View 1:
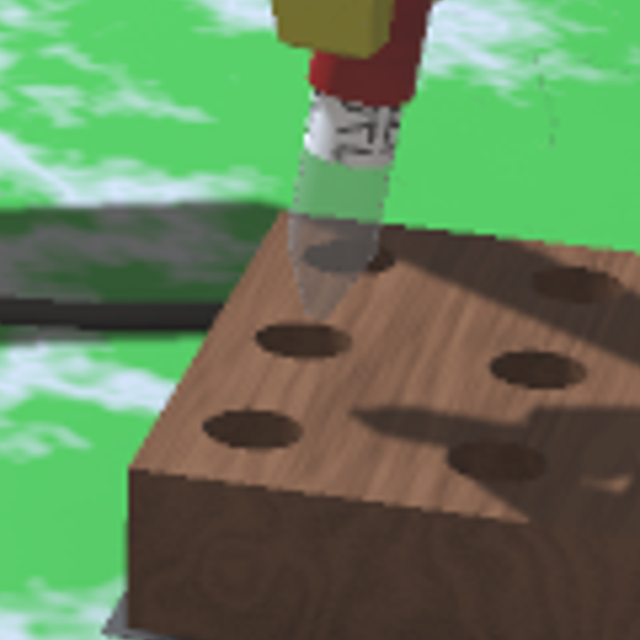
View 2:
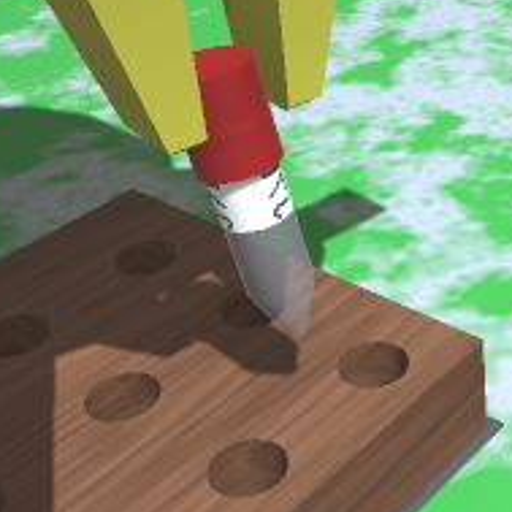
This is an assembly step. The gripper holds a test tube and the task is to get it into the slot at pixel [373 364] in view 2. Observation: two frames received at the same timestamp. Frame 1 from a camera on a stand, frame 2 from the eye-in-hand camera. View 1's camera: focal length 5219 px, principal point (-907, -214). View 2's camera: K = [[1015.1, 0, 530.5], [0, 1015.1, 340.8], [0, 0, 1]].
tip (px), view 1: (317, 315)
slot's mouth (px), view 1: (253, 429)
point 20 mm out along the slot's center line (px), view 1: (258, 258)
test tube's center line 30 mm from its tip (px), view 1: (365, 61)
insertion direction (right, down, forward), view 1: [0.04, 0.96, 0.29]
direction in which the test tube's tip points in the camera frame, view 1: [-0.10, 0.94, 0.31]
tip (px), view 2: (297, 333)
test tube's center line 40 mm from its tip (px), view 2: (206, 64)
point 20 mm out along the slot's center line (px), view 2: (358, 256)
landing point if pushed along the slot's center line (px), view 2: (308, 387)
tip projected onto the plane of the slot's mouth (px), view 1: (314, 402)

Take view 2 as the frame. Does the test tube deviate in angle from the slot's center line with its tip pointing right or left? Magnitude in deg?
right, 7°

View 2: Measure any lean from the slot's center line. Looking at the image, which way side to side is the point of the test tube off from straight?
Right

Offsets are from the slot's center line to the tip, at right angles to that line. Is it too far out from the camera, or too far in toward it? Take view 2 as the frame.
Too far in toward the camera, 2.8 mm.

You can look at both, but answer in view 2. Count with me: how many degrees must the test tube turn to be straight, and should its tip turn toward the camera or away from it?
5 degrees, away from the camera.

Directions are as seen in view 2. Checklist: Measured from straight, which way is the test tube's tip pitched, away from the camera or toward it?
The tip is pitched 5° toward the camera.

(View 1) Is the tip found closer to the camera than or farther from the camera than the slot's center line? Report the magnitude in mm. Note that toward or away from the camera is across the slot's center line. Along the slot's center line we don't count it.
farther, 8.3 mm

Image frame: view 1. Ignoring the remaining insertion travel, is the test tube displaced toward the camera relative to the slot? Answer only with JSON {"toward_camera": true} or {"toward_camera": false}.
{"toward_camera": false}
